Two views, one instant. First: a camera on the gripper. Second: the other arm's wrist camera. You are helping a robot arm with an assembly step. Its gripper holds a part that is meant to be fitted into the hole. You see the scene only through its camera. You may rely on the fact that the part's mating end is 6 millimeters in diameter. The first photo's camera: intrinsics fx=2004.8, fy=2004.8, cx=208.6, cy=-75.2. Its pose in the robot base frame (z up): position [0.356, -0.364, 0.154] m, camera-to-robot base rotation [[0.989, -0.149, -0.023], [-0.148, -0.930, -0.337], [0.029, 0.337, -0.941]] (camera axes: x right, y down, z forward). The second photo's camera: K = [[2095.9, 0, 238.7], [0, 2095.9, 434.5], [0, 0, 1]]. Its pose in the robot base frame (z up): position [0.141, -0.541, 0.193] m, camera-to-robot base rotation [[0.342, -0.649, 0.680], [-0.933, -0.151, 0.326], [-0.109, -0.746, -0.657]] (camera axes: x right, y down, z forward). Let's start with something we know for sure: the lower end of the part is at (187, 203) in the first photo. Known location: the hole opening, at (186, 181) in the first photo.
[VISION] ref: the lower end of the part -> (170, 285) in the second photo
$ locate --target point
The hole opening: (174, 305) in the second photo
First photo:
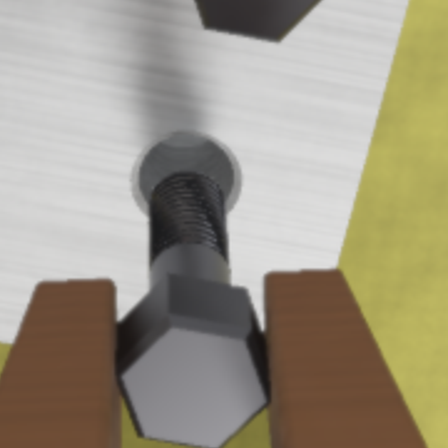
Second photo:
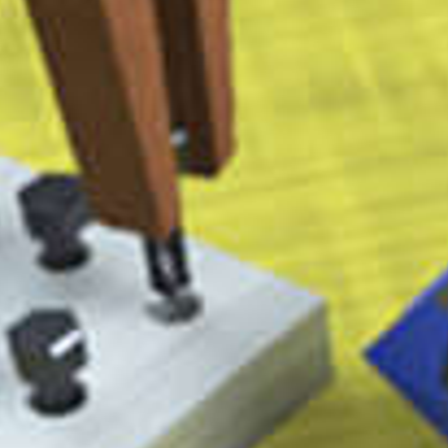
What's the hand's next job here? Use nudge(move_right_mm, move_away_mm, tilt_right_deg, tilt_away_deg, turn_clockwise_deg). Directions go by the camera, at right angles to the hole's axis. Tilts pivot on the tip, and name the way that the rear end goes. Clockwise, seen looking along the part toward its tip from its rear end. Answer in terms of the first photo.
nudge(0.0, 0.0, 0, 0, 0)
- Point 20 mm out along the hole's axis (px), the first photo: (191, 316)
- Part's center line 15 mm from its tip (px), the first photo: (191, 305)
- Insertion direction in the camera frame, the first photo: [-0.03, -0.34, 0.94]
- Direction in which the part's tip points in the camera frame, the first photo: [-0.03, -0.34, 0.94]
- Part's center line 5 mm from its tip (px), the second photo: (166, 256)
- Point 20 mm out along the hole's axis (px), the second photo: (155, 188)
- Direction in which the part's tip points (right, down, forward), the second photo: [0.11, 0.75, 0.66]
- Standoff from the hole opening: 3.7 mm
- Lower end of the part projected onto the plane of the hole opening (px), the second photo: (174, 305)
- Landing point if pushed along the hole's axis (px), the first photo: (186, 181)
